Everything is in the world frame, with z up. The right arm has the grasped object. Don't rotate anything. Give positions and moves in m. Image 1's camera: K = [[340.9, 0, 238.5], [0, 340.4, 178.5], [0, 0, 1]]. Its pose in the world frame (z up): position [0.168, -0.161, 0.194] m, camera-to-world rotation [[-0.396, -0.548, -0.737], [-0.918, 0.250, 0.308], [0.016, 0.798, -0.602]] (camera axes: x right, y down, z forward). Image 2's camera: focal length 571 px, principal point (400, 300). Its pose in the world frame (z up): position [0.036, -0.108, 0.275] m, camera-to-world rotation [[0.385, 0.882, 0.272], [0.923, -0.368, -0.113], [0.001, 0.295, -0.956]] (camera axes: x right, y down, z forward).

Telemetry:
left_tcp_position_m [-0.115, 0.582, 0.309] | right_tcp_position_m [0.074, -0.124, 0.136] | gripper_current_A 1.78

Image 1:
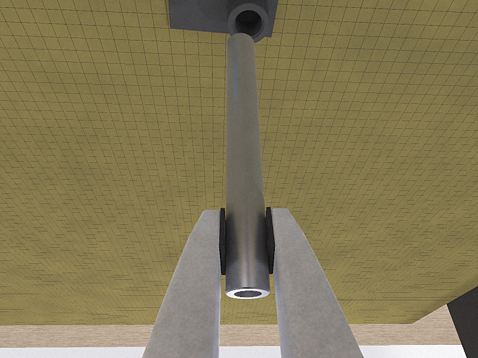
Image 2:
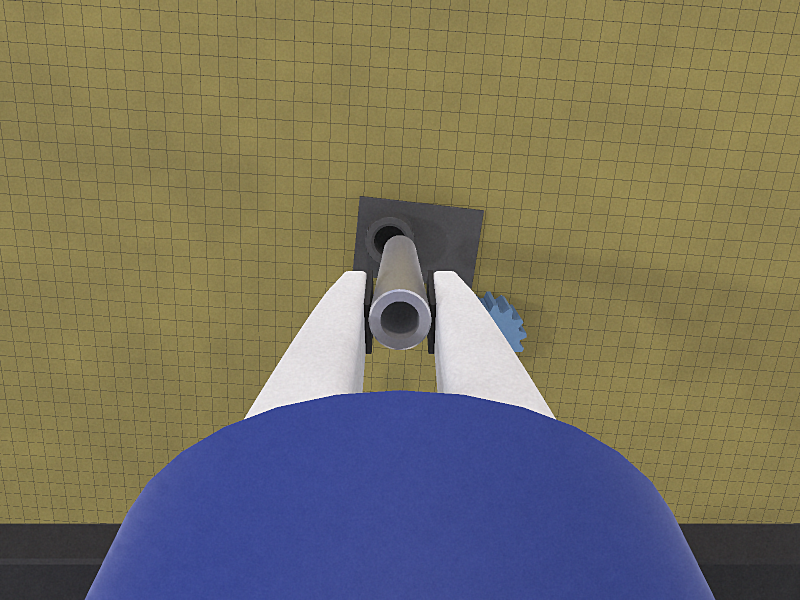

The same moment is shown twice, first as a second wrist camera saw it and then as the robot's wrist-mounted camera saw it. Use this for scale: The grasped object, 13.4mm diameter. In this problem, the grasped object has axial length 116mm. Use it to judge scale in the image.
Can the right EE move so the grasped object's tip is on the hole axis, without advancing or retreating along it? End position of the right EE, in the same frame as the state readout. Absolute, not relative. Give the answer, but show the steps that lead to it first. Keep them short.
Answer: Now at [0.074, -0.124, 0.136]
Move by [-0.002, -0.004, 0.000]
x: 0.074 - 0.002 = 0.072
y: -0.124 - 0.004 = -0.128
z: 0.136 + 0.000 = 0.136
So: [0.072, -0.128, 0.136]
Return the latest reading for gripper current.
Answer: 1.78 A
